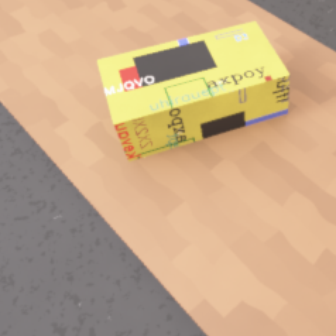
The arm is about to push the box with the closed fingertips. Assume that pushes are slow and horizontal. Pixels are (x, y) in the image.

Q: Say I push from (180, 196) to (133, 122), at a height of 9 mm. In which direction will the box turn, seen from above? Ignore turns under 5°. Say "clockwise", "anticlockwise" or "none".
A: clockwise
